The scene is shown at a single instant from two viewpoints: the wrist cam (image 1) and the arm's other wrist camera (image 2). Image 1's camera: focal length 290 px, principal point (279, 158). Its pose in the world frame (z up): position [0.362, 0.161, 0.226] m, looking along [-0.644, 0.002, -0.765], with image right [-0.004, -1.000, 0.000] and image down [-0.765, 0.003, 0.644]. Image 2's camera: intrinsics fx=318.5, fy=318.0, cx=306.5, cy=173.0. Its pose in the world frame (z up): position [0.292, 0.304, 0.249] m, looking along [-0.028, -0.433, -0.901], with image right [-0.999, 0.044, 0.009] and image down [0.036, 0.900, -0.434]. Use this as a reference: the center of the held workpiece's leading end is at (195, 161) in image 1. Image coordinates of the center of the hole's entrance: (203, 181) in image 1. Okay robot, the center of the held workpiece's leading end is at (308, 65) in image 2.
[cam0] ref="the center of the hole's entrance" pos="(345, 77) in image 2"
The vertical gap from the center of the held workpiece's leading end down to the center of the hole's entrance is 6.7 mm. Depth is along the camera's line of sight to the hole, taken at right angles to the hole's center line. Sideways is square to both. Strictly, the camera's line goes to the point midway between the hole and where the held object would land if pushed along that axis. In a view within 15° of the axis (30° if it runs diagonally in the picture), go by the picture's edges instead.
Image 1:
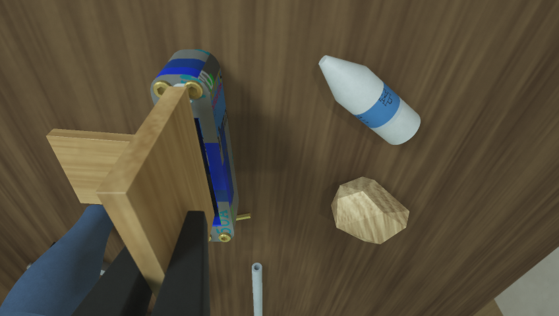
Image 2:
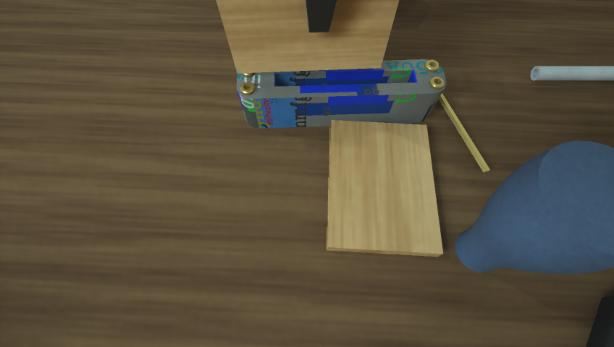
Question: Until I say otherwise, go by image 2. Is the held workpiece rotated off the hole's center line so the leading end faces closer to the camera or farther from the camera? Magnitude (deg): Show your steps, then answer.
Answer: Leading end at (308, 65)
20 mm back along its center line: (308, 29)
If it were straight, that would be at (309, 29)
The difference has a component of 0.2 px closer to the camera
At about 1.73 px/mm, that's 0.2 / 1.73 = 0.1 mm
Its tail end leans asin(0.1 / 20) = 0° that way
=> 0°
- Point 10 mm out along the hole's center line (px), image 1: (198, 197)
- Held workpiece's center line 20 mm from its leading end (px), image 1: (182, 197)
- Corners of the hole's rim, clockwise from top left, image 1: (177, 119), (197, 119), (221, 225), (206, 225)
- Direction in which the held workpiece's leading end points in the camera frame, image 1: [0.00, -0.63, 0.78]
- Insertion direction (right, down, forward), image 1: [0.00, -0.64, 0.76]
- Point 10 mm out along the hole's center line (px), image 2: (348, 61)
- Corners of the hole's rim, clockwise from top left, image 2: (275, 73), (413, 69), (416, 81), (275, 85)
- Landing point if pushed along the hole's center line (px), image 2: (308, 76)
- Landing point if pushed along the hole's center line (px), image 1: (199, 151)
